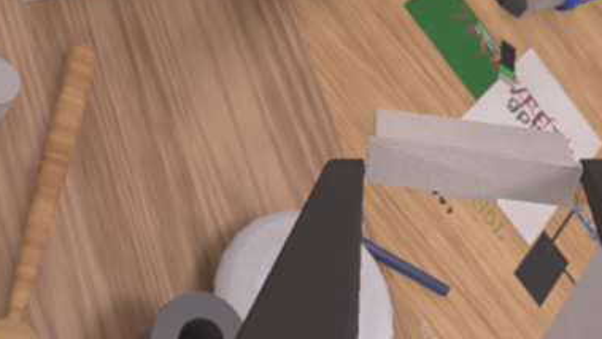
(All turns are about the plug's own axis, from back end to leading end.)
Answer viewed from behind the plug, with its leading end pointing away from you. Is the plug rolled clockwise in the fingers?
yes
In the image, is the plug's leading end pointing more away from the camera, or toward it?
away
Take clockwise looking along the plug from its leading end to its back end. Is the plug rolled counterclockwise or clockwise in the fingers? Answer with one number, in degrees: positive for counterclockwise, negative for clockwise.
8
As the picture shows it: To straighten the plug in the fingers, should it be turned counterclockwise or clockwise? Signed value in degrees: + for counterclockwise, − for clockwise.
8
